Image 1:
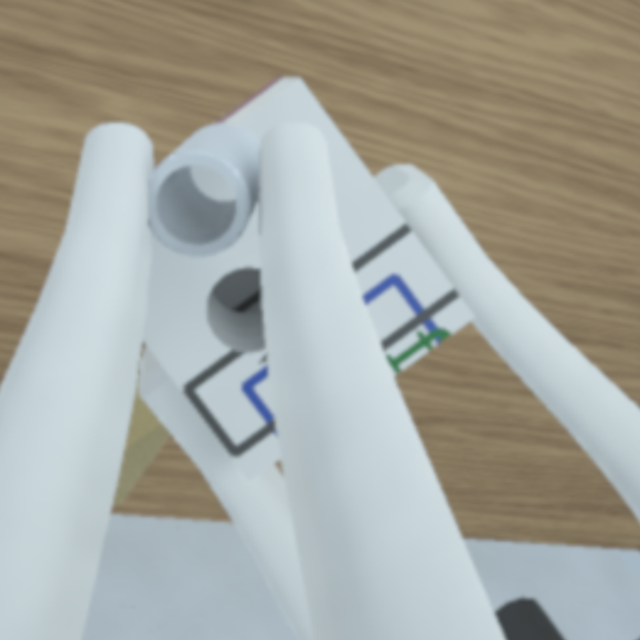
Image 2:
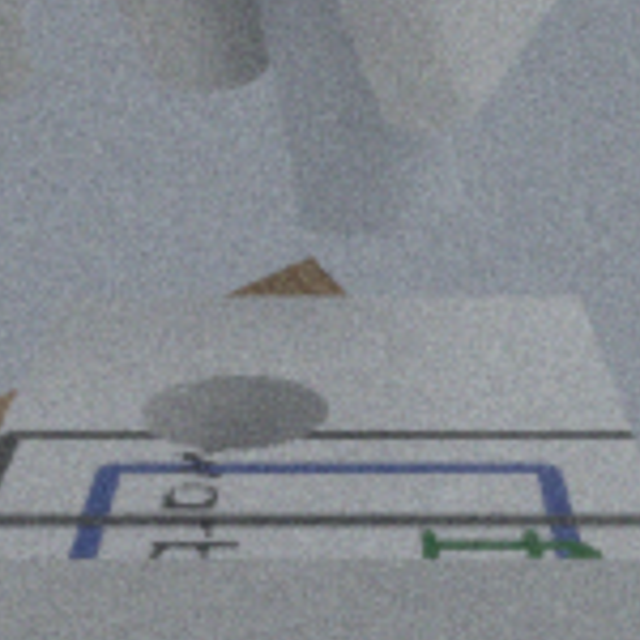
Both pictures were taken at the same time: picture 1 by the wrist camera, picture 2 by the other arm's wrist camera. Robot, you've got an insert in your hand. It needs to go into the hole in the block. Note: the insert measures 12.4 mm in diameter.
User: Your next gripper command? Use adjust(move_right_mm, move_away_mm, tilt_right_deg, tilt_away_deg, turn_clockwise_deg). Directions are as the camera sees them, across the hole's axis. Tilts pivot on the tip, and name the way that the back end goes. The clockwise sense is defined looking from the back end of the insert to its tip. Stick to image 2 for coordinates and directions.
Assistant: adjust(-10.4, -19.5, 9, -1, 0)
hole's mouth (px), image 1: (249, 310)
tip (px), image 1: (223, 168)
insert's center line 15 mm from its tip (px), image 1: (206, 190)
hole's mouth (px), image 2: (234, 410)
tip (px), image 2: (378, 209)
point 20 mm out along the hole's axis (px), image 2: (223, 109)
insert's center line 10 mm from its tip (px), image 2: (357, 76)
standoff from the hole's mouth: 8.0 mm
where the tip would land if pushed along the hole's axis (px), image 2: (377, 310)
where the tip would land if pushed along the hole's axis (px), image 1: (223, 162)
